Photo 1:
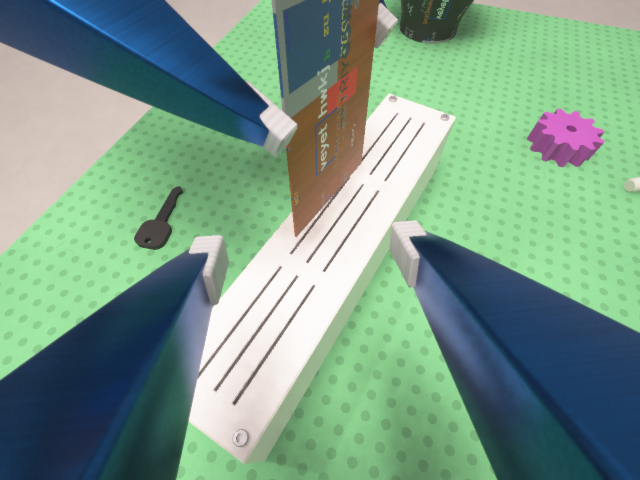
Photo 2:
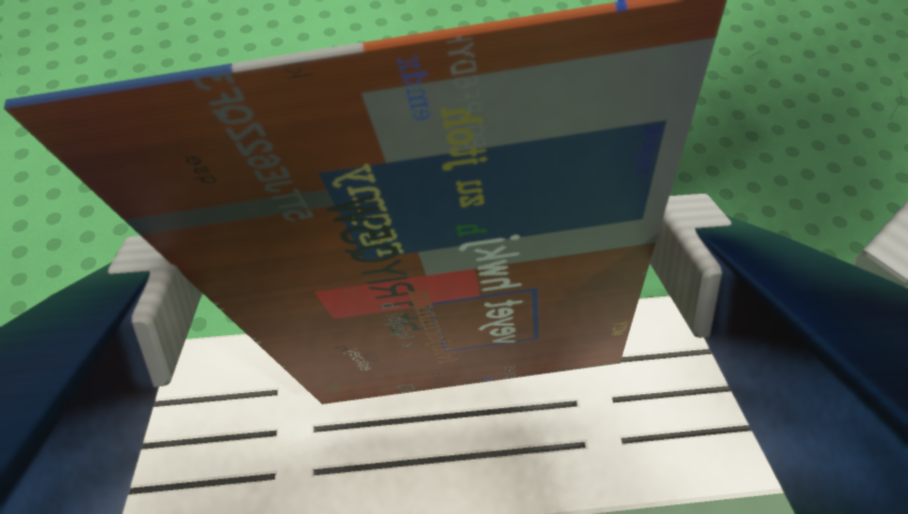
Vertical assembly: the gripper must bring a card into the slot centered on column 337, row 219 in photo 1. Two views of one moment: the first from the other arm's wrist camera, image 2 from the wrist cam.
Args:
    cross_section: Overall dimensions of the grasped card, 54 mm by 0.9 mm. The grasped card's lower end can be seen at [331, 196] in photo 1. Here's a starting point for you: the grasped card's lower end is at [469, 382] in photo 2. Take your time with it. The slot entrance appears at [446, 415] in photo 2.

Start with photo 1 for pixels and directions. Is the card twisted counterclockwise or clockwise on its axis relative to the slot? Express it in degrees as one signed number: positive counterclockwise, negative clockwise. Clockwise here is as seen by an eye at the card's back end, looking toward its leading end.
0

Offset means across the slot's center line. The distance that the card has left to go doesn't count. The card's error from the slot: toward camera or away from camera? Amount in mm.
Toward camera, 3.0 mm.

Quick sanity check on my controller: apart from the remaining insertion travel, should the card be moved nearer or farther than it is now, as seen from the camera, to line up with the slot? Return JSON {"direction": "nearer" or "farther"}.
{"direction": "farther"}

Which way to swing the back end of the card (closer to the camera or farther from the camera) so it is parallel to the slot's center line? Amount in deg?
8° closer

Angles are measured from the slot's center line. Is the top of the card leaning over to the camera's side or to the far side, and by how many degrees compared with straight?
To the far side, 8 degrees.

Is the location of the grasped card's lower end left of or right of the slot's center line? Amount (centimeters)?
0.30 cm left

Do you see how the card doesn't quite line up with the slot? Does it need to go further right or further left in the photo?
It needs to go further right.
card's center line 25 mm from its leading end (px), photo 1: [333, 144]
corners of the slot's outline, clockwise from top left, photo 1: [361, 184], [363, 185], [309, 261], [306, 260]
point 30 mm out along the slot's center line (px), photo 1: [339, 175]
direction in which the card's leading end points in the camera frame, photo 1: [-0.01, 0.63, 0.77]
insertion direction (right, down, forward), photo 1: [0.00, 0.52, 0.86]
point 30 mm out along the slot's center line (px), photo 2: [445, 357]
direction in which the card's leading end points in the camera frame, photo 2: [0.10, 0.44, 0.89]
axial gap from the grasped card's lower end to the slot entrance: 2.07 cm
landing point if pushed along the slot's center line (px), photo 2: [467, 419]
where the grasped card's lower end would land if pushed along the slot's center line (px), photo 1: [330, 224]

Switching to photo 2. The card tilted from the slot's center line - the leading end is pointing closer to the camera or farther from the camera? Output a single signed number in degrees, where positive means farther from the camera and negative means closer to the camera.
+5

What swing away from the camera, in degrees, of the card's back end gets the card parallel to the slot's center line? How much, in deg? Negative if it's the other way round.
+5
